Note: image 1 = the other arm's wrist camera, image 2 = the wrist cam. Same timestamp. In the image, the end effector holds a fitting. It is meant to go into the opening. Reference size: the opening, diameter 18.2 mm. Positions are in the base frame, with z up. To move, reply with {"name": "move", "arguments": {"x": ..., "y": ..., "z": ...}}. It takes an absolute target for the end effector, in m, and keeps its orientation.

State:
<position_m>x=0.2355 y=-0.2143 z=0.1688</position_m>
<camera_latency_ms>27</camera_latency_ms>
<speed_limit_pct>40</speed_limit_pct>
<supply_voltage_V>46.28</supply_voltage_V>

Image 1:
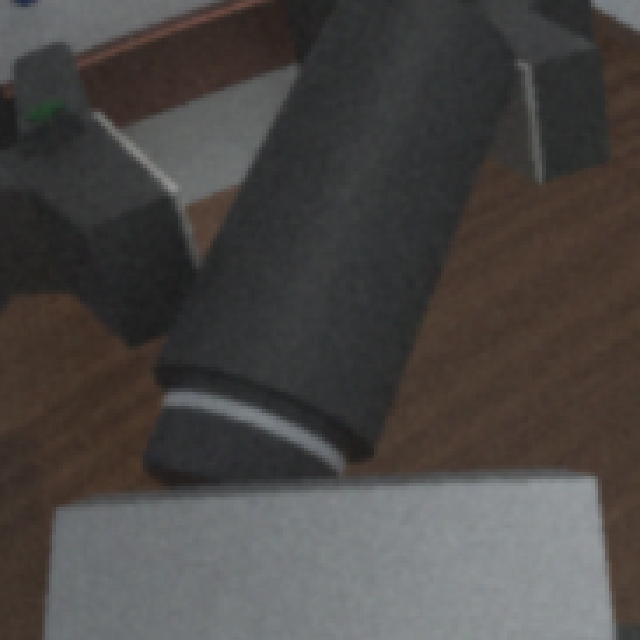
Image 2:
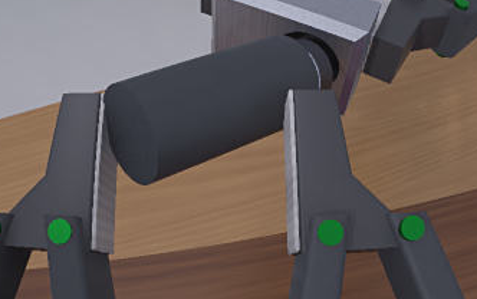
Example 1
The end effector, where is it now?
x=0.2355 y=-0.2143 z=0.1688
